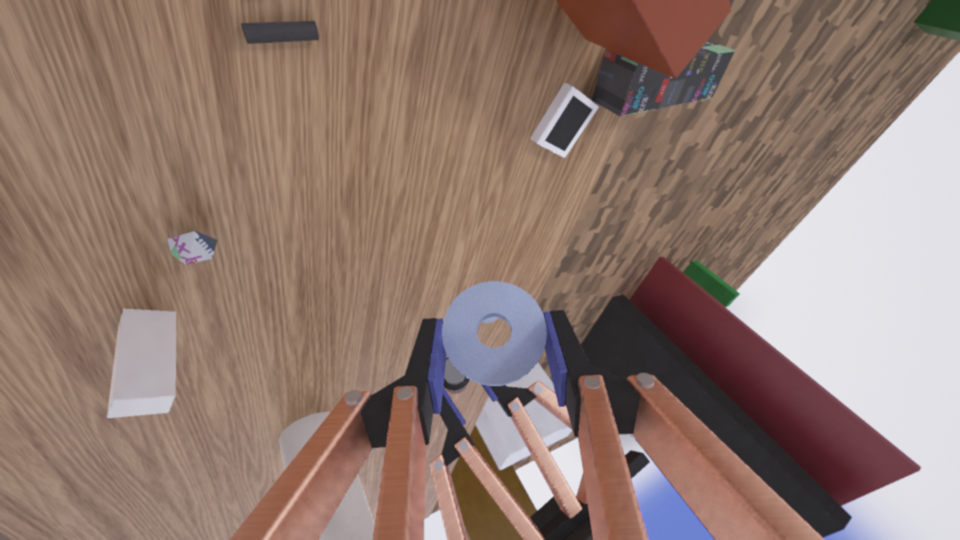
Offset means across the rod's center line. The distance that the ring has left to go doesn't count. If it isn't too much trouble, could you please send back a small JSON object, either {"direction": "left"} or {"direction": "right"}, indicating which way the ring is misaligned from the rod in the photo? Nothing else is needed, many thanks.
{"direction": "right"}
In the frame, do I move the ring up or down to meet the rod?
down
